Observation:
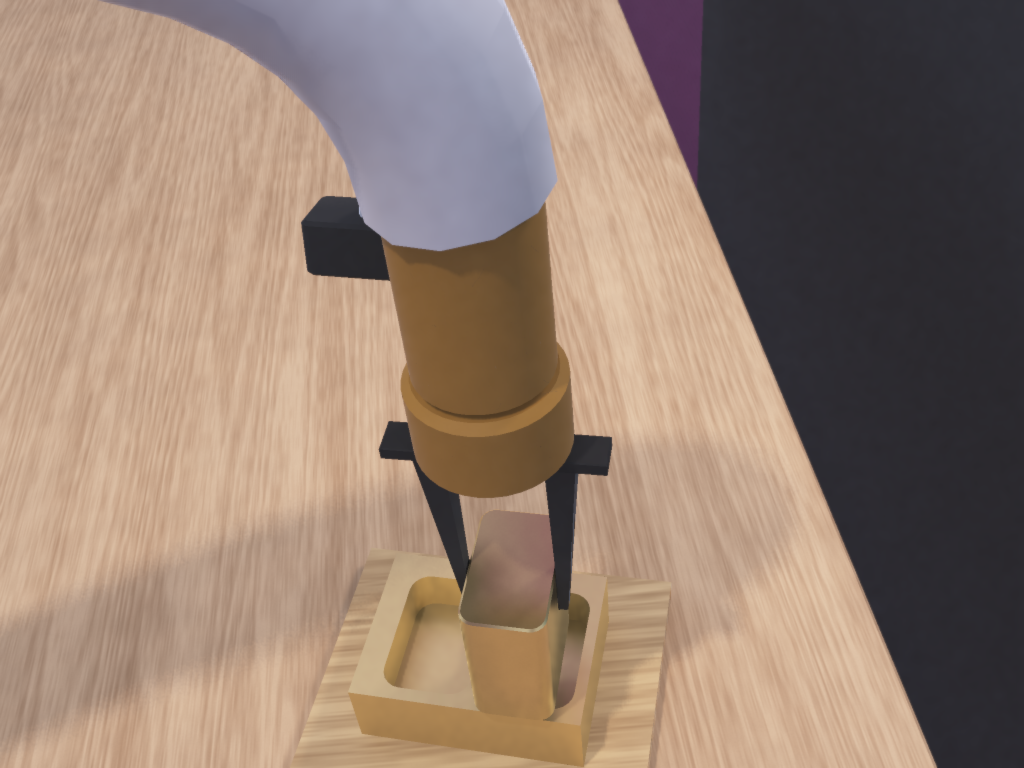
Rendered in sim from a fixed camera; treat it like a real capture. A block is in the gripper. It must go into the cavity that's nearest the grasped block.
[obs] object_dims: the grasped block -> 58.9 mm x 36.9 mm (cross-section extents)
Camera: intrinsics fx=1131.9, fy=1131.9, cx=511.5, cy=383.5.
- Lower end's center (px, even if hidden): (522, 659)
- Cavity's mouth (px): (538, 645)
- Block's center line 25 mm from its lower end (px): (519, 630)
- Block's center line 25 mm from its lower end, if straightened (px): (518, 628)
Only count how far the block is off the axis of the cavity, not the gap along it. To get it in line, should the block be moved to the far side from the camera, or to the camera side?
To the far side from the camera, 11.9 mm.
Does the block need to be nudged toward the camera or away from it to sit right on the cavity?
Away from it
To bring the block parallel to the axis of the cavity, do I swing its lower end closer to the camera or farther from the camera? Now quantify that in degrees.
3° closer
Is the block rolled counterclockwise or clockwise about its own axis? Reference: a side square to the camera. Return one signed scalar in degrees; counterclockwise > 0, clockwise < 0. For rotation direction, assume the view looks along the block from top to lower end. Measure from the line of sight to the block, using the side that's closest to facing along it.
-16
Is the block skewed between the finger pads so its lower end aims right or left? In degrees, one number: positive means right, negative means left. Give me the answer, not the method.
-1
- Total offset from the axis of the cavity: 1.43 cm
